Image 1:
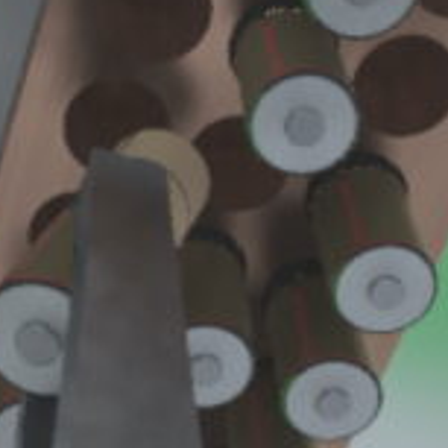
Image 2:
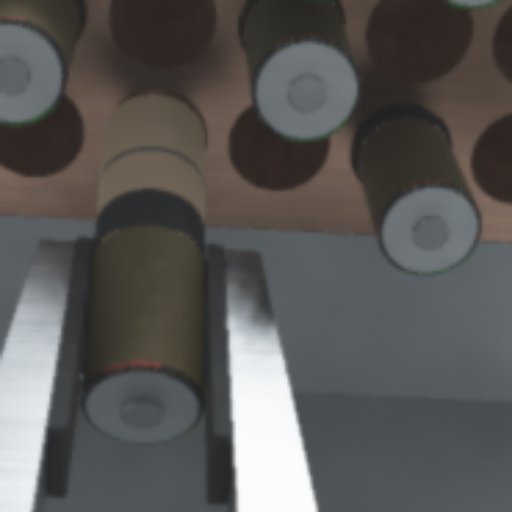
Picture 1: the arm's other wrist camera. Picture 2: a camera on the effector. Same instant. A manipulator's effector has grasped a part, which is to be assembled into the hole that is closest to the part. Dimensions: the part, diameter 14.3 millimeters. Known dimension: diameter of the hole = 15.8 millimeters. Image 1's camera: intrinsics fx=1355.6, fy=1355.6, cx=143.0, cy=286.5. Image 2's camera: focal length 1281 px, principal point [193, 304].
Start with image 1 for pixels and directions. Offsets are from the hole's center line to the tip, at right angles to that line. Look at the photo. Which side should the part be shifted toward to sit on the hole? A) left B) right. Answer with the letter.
A
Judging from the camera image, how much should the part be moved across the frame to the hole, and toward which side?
6.1 mm toward the left
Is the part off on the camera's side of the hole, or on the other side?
the other side
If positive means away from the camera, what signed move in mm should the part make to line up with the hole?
-1.6 mm
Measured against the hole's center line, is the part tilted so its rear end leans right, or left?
left
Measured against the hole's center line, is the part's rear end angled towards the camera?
yes
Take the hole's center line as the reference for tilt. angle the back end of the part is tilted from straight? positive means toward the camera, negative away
+4.7°
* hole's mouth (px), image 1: [116, 128]
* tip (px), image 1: [159, 178]
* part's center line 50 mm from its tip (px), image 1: [39, 340]
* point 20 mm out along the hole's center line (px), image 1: [114, 188]
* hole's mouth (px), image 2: [156, 137]
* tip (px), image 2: [154, 133]
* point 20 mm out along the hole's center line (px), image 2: [153, 192]
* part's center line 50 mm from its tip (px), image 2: [142, 408]
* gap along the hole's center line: 13.6 mm
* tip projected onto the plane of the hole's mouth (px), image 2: [156, 98]
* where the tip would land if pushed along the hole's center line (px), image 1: [157, 138]
